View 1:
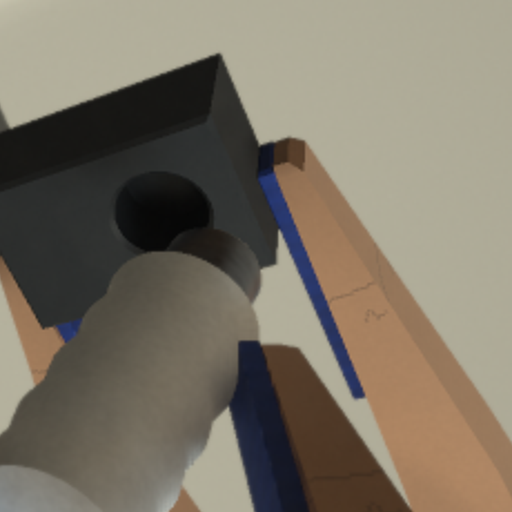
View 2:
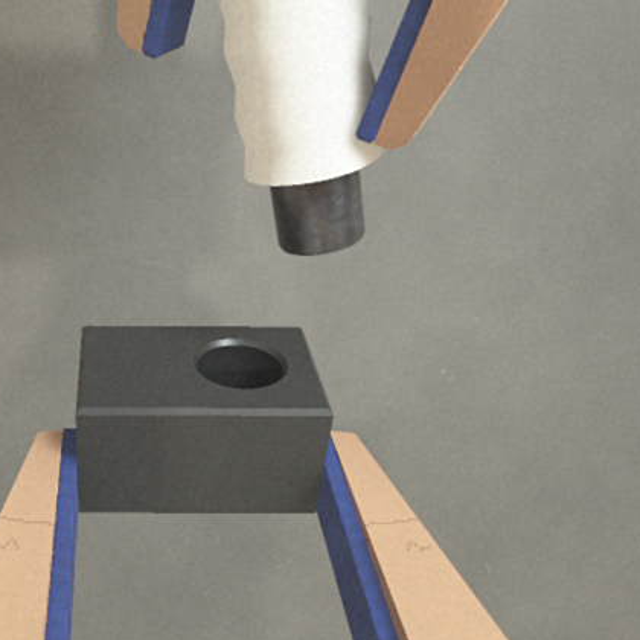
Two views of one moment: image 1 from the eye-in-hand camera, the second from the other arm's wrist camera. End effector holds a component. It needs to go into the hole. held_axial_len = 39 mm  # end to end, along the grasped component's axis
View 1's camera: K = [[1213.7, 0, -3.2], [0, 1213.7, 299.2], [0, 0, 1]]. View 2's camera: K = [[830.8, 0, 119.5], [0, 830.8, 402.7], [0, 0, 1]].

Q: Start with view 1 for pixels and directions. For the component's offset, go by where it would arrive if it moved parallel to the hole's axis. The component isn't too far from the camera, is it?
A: No, it isn't.
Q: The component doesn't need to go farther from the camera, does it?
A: Yes, it does.
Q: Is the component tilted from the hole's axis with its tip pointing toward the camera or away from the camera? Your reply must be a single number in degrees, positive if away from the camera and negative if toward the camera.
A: -2
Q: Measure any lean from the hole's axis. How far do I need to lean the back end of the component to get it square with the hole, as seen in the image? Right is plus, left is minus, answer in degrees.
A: 15°
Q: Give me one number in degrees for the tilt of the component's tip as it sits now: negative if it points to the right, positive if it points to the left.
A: -15°
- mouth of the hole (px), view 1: (160, 217)
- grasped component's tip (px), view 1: (214, 268)
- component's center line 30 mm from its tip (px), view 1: (90, 461)
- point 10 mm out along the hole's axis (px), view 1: (150, 266)
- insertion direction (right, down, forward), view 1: [0.22, -0.58, 0.78]
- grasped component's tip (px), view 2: (321, 239)
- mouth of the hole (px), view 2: (240, 362)
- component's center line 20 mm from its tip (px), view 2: (299, 61)
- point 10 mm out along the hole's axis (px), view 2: (247, 292)
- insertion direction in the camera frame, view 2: [-0.01, 0.82, 0.57]
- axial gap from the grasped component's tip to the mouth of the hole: 16.2 mm
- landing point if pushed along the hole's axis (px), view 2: (303, 357)
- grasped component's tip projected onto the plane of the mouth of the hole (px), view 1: (225, 186)
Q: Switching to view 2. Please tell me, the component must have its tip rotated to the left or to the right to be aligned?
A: To the left.
